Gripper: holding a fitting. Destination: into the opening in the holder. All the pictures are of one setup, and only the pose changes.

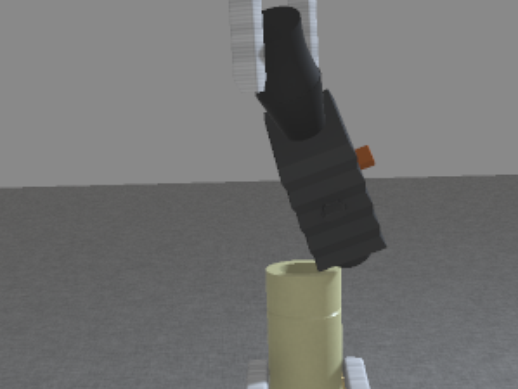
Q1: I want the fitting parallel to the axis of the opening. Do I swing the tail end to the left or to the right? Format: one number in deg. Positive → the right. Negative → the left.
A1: 15
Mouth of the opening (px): (303, 268)
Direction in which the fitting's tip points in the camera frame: [0.31, 0.68, 0.67]

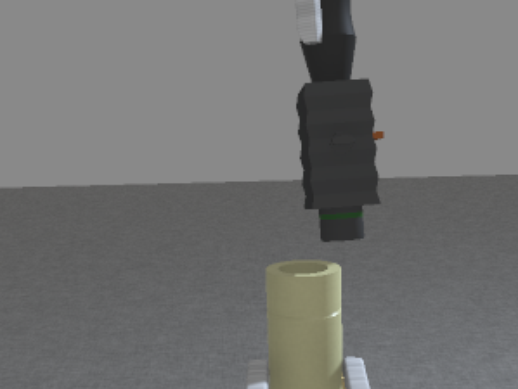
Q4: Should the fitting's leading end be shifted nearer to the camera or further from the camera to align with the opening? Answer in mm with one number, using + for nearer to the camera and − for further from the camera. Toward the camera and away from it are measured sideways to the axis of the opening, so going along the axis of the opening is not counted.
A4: 8.8
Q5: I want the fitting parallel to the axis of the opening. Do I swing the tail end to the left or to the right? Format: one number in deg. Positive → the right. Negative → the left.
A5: 3
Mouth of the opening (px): (303, 268)
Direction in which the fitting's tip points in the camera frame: [0.08, 0.99, 0.08]

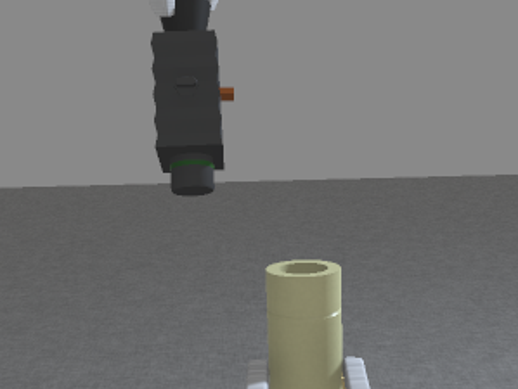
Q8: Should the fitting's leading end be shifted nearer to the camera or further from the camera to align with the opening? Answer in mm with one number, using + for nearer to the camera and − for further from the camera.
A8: 12.8
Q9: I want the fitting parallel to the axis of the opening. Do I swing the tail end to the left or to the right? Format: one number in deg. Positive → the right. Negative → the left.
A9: 1
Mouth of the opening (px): (303, 268)
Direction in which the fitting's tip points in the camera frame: [0.06, 0.99, -0.15]

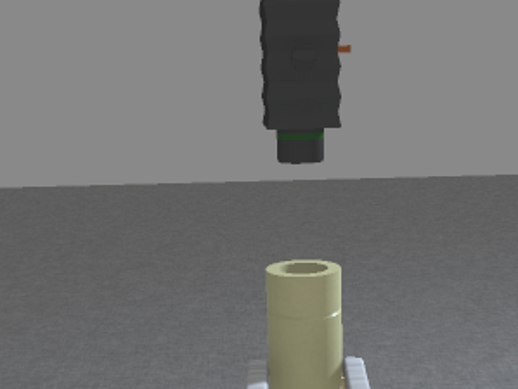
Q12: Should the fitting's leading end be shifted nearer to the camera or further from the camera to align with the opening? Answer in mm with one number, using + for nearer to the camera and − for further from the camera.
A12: 0.0
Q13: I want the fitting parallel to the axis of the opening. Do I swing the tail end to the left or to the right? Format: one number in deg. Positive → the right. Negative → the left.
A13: 0
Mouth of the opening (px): (303, 268)
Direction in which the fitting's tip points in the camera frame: [0.03, 0.97, 0.23]

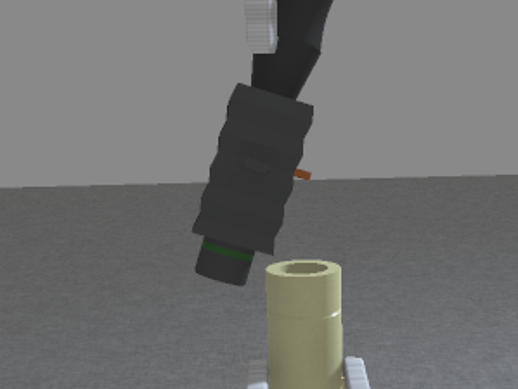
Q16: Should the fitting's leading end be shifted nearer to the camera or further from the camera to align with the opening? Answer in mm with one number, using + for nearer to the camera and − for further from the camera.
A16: -24.4
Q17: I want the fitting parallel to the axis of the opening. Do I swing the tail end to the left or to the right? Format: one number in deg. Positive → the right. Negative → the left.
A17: -18
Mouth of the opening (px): (303, 268)
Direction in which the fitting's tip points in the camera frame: [-0.28, 0.96, 0.08]
